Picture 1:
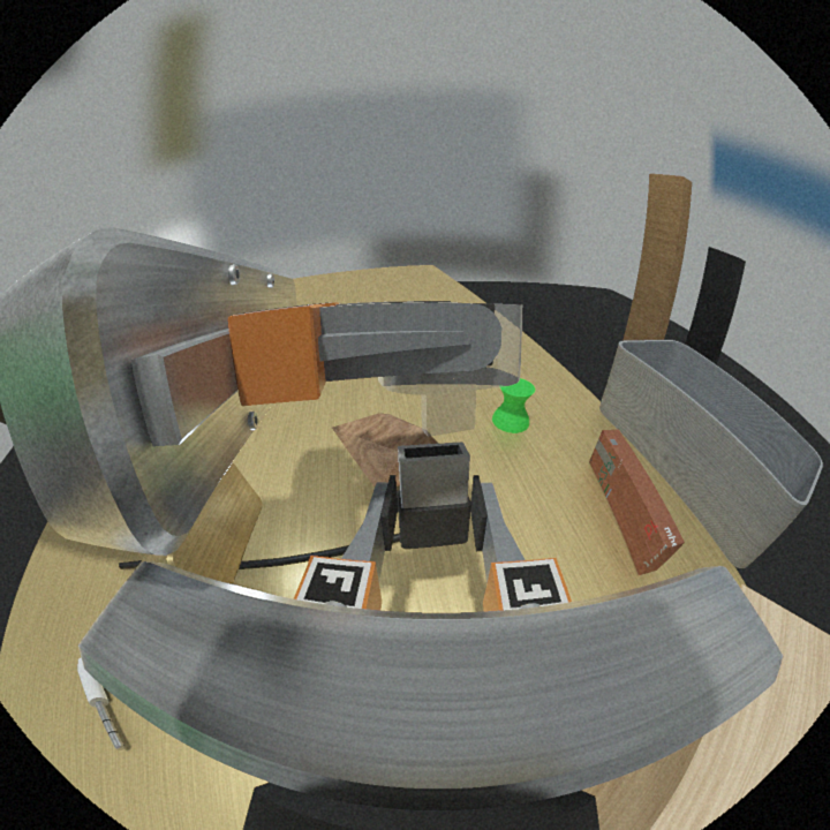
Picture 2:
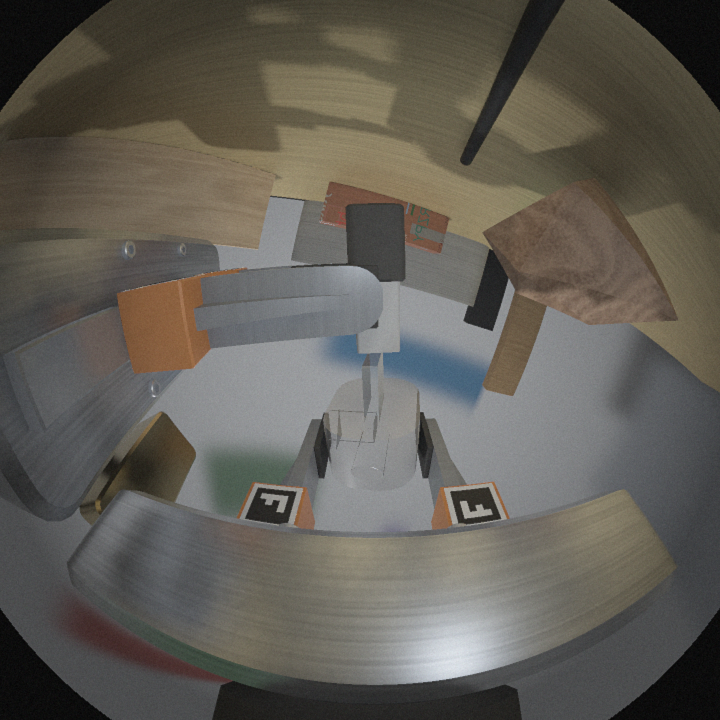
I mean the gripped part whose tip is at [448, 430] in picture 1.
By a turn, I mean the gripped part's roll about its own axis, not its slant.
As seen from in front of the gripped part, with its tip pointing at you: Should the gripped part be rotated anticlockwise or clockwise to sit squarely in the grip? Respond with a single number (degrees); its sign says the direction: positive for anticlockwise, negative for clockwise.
8

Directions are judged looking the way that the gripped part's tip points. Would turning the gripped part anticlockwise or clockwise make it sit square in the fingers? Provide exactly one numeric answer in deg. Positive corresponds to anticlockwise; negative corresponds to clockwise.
-8

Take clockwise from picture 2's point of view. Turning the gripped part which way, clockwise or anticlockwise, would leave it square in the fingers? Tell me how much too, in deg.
anticlockwise, 8°
